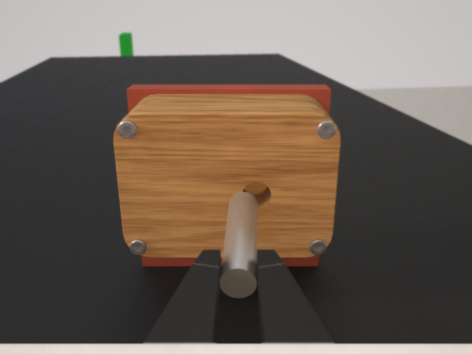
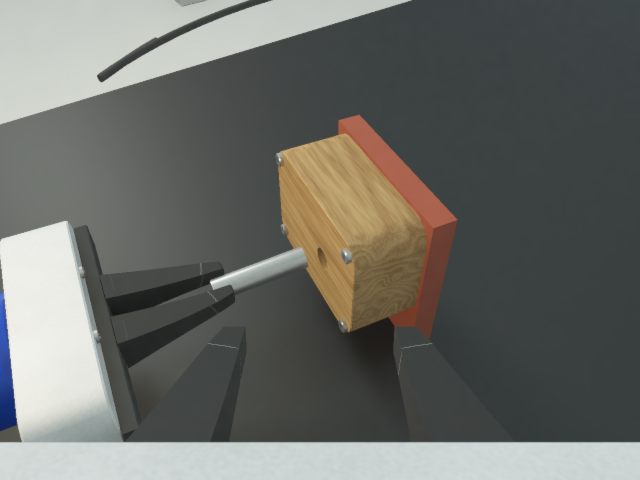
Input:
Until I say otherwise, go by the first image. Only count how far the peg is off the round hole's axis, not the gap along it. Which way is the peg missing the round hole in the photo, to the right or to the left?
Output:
It's missing it to the left.
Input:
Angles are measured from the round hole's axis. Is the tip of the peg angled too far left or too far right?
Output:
Too far right
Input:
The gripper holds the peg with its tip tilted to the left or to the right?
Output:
The tip is tilted to the right.
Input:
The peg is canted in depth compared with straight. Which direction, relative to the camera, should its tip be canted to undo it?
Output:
Away from the camera
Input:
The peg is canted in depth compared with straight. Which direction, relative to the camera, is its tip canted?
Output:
Toward the camera
